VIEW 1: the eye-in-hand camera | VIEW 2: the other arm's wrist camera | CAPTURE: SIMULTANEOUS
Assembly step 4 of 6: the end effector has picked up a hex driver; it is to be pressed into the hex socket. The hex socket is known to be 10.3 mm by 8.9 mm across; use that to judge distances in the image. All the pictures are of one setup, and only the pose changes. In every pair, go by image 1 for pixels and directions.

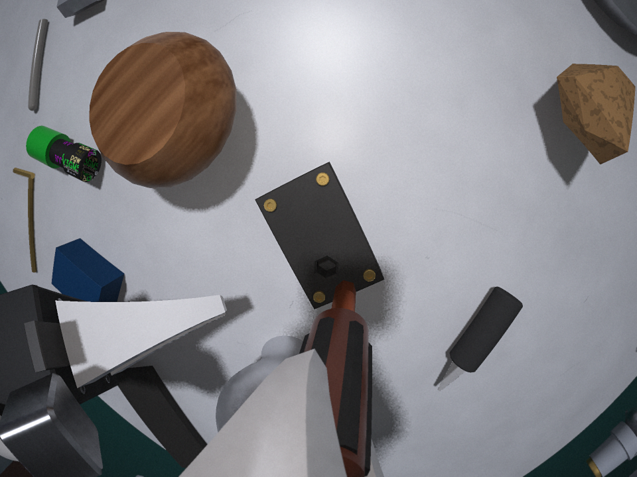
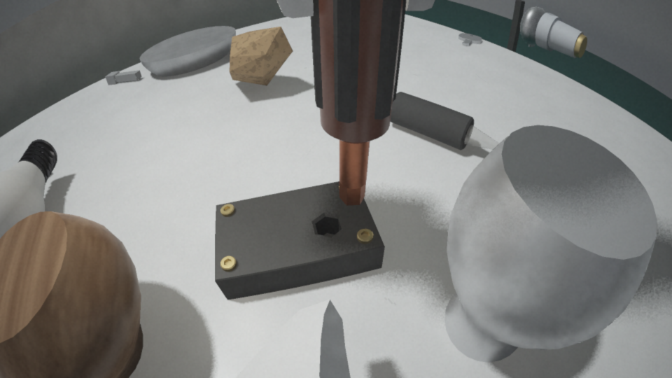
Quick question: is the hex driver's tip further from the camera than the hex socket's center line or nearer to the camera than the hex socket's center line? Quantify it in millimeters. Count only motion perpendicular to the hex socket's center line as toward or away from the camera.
7.0 mm further
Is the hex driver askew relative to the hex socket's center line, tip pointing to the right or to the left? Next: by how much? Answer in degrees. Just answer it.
4 degrees right
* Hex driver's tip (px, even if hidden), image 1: [346, 288]
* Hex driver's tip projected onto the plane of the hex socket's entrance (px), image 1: [345, 283]
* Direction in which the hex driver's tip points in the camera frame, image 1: [0.14, -0.29, 0.95]

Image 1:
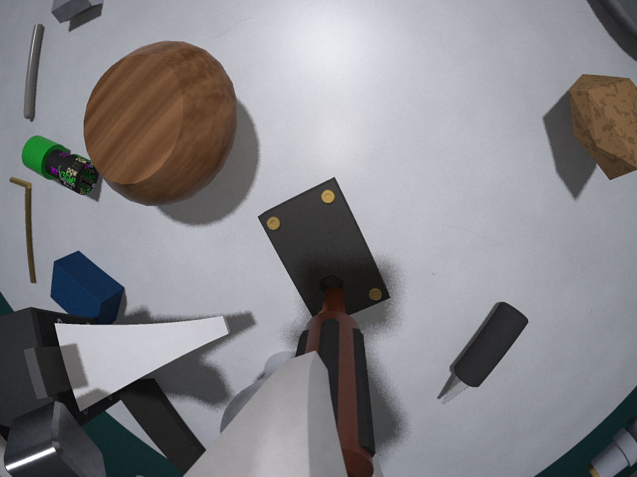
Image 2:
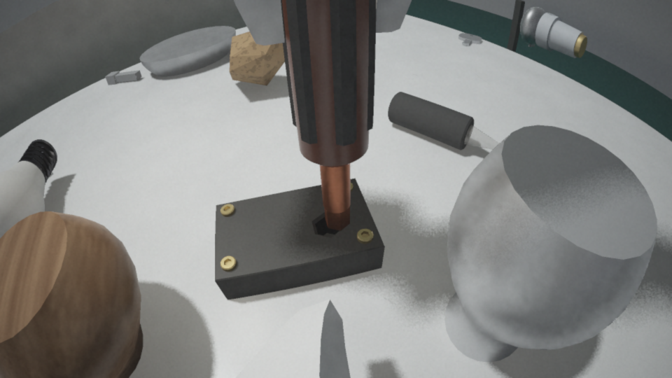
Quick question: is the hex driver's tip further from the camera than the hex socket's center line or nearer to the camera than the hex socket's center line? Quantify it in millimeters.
3.2 mm further
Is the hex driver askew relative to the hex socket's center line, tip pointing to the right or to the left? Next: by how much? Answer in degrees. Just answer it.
0 degrees
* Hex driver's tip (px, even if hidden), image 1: [334, 294]
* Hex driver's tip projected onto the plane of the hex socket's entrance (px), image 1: [334, 294]
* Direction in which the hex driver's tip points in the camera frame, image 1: [0.07, -0.25, 0.97]

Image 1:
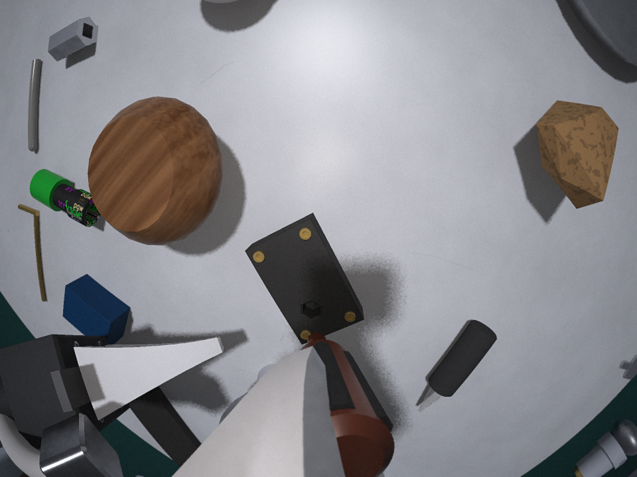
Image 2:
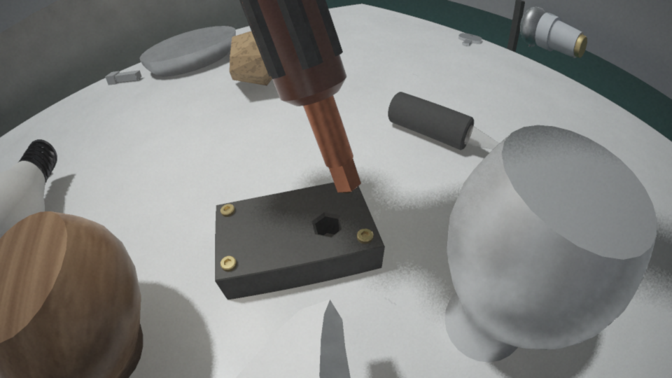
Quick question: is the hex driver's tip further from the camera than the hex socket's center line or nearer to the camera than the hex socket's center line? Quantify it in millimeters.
6.3 mm further
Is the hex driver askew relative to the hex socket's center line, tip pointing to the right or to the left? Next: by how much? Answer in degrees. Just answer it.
5 degrees left
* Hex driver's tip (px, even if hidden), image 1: [316, 340]
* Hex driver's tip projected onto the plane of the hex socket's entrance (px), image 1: [318, 322]
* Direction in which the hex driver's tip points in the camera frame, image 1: [-0.07, 0.06, 1.00]

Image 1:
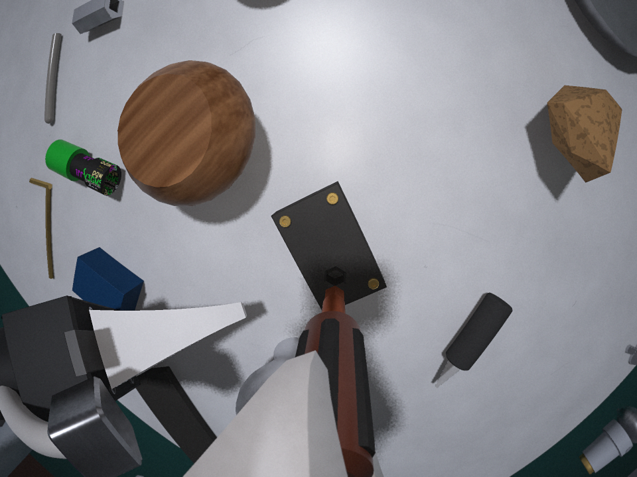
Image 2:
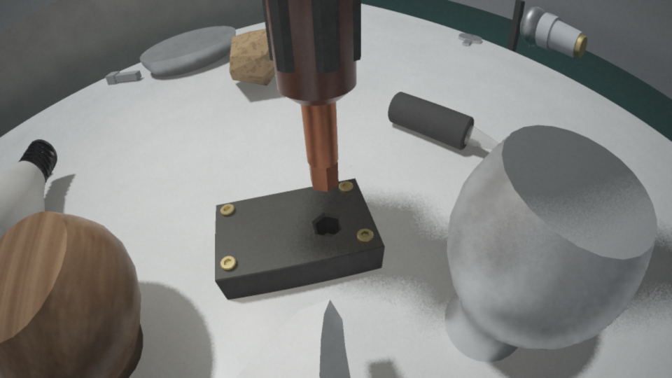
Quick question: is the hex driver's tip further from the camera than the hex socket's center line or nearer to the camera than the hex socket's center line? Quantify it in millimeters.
0.0 mm
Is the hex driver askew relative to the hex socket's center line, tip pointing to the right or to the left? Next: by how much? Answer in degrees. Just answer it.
0 degrees
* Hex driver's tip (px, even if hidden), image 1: [334, 294]
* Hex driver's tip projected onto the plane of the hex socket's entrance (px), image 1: [335, 277]
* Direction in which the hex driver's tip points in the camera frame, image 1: [0.07, -0.25, 0.97]
